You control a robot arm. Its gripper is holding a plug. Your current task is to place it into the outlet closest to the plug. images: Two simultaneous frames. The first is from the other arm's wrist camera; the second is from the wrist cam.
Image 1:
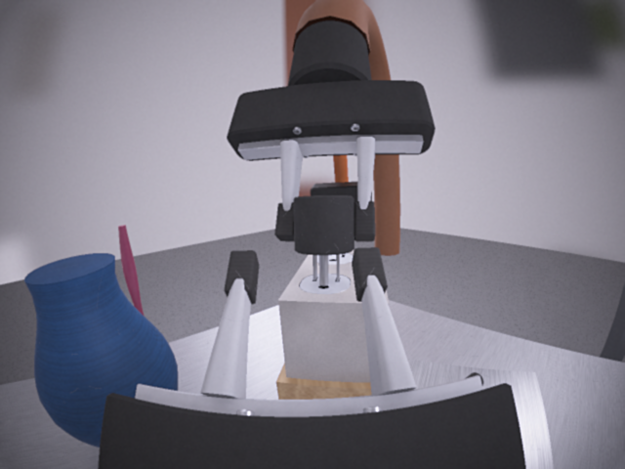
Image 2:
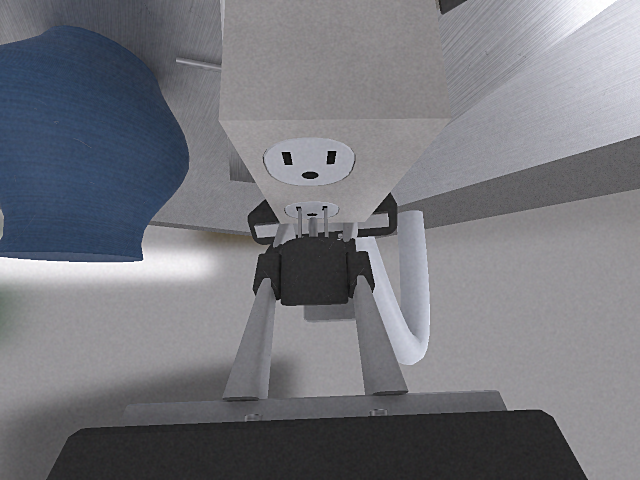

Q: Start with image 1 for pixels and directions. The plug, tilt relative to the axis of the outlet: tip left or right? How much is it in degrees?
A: left, 1 degree

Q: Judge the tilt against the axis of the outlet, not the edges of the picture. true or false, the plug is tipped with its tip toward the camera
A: true

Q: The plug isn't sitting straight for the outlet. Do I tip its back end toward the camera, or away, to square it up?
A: Toward
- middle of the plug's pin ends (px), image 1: [325, 282]
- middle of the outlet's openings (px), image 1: [325, 282]
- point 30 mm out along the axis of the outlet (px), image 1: [323, 228]
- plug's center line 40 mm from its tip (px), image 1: [324, 206]
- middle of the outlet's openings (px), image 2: [312, 211]
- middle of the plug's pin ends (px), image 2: [312, 214]
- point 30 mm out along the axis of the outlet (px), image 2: [313, 270]
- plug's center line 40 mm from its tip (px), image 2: [314, 293]
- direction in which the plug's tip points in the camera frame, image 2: [-0.03, -0.96, 0.29]
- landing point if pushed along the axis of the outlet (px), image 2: [312, 212]
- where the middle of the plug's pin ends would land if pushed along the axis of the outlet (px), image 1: [325, 283]

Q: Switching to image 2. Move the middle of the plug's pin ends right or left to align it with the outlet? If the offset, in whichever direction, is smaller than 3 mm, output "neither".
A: neither
